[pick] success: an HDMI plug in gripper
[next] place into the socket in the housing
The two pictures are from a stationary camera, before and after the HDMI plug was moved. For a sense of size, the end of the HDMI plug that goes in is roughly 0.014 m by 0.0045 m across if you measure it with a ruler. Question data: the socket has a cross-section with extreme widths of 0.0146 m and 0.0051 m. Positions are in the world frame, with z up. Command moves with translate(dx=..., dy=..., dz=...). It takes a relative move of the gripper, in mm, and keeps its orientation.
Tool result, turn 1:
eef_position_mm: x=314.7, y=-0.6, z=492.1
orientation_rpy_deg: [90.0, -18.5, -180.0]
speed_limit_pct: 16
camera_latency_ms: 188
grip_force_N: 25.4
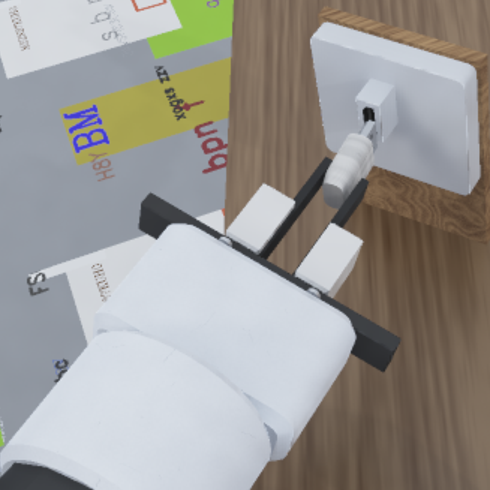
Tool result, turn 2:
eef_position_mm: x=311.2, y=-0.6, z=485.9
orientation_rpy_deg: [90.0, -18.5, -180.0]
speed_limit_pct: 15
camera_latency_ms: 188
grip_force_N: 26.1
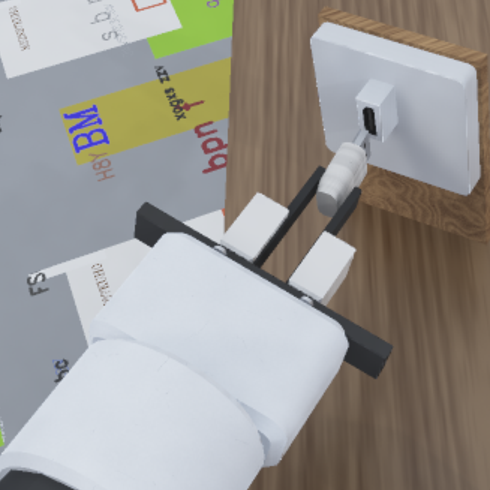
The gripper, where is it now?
x=311.2, y=-0.6, z=485.9

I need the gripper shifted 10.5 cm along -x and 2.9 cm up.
translate(dx=-105.0, dy=0.0, dz=29.0)
